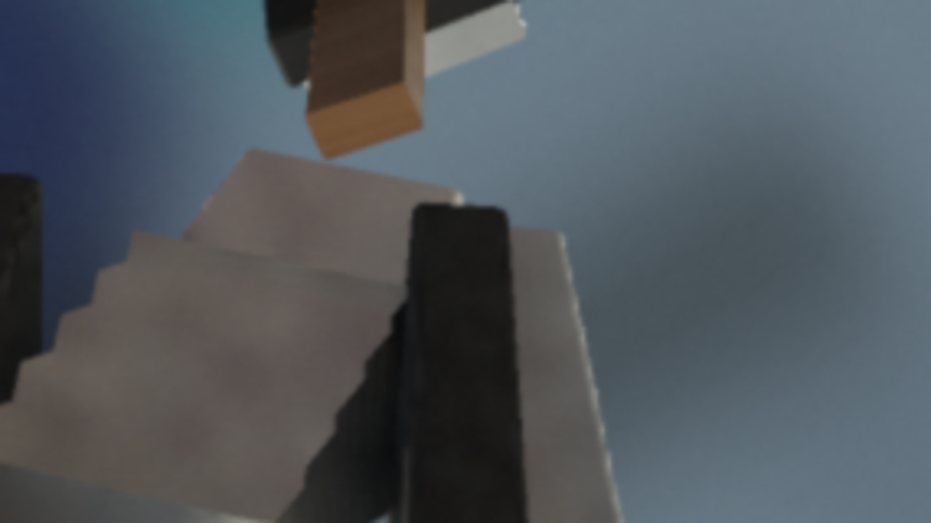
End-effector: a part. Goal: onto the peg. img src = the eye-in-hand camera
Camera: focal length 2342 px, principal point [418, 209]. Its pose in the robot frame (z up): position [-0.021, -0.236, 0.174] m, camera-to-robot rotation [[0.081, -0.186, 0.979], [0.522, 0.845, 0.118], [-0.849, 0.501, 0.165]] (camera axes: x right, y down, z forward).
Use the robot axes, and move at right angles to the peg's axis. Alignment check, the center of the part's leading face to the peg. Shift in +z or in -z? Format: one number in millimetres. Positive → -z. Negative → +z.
0

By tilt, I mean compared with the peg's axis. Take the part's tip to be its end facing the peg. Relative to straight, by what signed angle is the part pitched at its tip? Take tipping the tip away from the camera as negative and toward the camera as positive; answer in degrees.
-5°

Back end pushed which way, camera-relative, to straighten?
Away from the camera.

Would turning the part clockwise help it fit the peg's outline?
No.

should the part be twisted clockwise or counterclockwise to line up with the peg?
counterclockwise

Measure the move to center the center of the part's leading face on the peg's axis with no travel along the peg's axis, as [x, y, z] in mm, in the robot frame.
[0.5, 1.3, 0.2]

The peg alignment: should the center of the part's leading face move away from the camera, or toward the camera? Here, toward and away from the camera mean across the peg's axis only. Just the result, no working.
away

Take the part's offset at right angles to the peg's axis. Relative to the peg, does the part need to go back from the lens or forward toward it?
Back from the lens, 1 mm.

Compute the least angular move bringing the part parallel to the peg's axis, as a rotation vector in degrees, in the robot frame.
[-4, -8, -12]

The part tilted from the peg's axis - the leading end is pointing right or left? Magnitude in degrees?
right, 14°

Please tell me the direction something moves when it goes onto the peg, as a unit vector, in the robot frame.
[0.93, -0.33, -0.13]

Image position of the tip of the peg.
[364, 122]

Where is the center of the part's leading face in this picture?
[347, 241]

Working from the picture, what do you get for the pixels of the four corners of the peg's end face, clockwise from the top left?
[303, 116], [404, 81], [424, 128], [324, 161]

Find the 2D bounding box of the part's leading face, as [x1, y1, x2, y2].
[235, 144, 465, 336]

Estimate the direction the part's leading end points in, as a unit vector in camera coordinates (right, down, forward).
[0.25, -0.41, 0.88]

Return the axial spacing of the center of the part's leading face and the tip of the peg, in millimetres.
19 mm

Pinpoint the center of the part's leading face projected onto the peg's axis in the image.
[356, 258]
